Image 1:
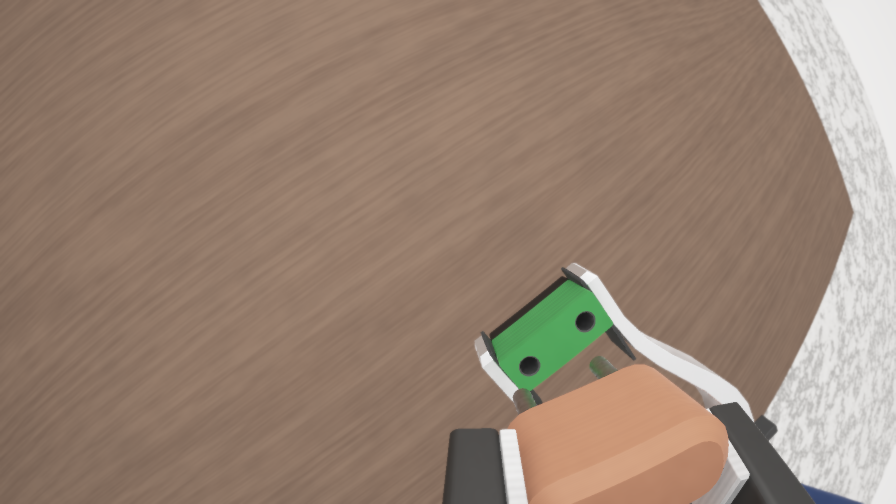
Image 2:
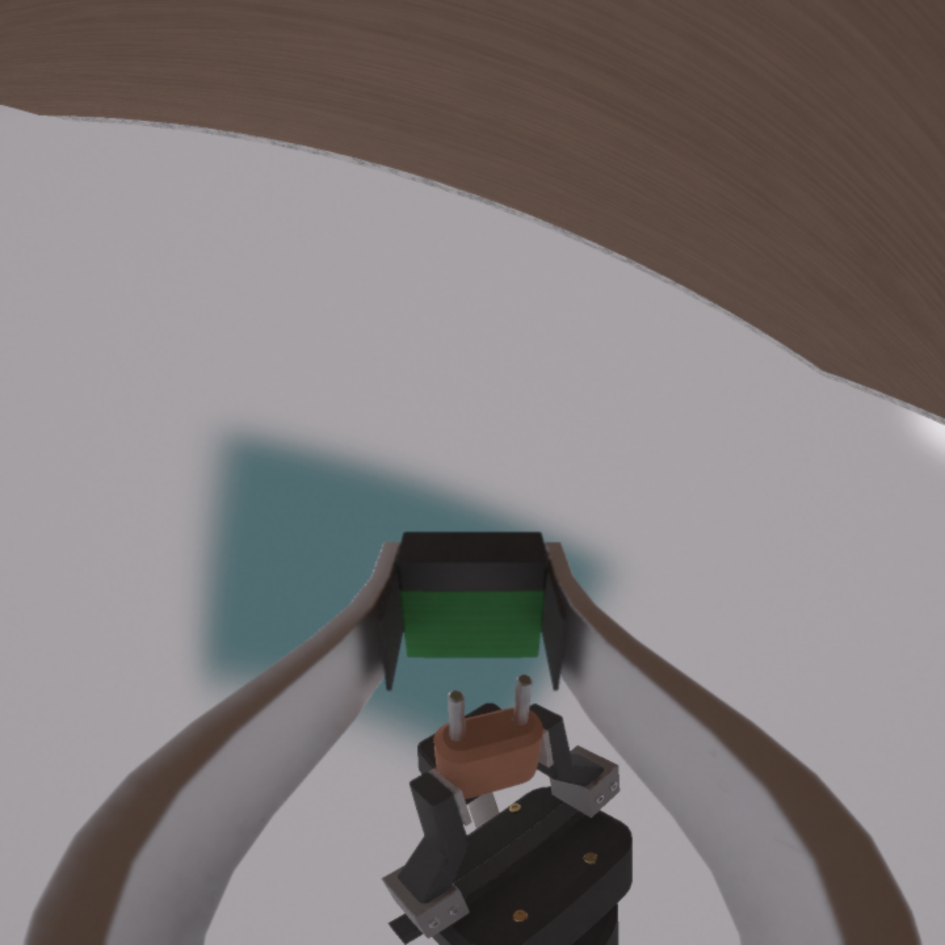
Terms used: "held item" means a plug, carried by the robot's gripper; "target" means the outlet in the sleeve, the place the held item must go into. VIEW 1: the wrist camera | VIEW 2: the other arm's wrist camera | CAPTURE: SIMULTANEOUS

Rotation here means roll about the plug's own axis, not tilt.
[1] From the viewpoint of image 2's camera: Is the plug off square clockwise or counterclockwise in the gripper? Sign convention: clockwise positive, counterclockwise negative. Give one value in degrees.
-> +22

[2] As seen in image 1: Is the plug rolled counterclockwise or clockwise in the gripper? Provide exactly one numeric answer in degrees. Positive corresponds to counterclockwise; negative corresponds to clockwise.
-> +22

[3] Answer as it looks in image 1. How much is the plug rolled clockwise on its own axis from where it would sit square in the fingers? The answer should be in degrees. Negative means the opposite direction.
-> -22

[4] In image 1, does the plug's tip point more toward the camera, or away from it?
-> Away

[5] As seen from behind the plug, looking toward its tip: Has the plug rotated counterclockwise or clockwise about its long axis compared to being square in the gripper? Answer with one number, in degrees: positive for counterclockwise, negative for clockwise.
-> +22
